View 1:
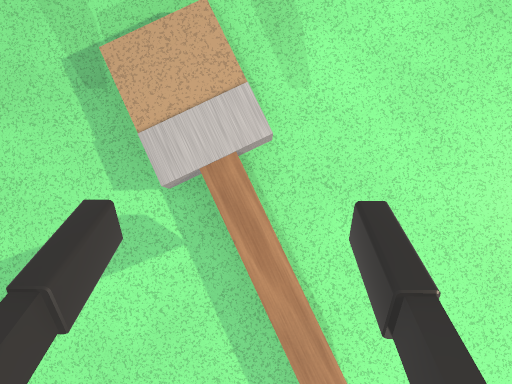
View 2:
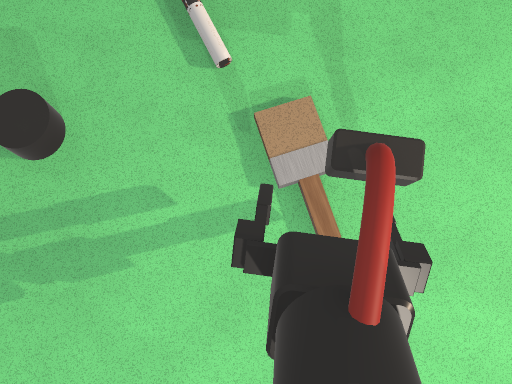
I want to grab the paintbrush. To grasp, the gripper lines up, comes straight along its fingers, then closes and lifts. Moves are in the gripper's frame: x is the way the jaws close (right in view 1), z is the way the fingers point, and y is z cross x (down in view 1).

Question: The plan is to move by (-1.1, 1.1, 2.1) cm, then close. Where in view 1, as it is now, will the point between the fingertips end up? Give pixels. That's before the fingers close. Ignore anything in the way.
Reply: (212, 212)

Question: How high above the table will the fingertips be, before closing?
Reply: 1.9 cm

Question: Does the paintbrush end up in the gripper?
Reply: No
